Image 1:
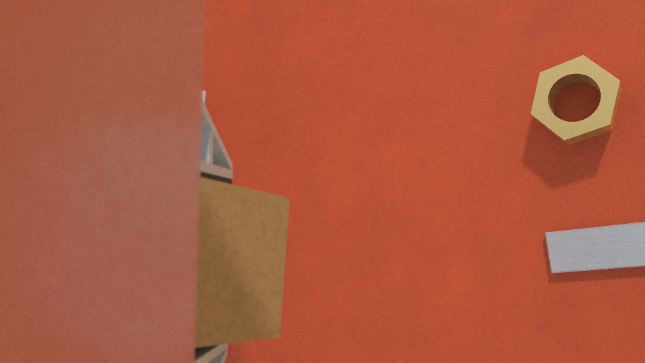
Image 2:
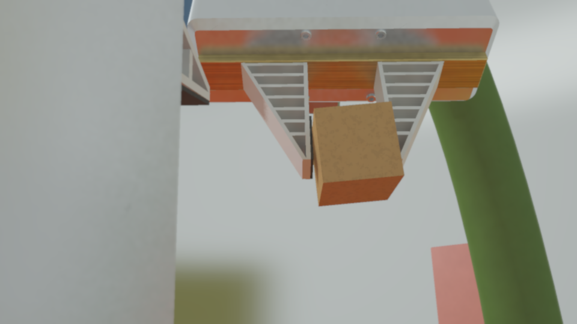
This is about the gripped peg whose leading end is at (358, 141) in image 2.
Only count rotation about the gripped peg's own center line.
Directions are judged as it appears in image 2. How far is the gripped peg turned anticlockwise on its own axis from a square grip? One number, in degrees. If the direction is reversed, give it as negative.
5
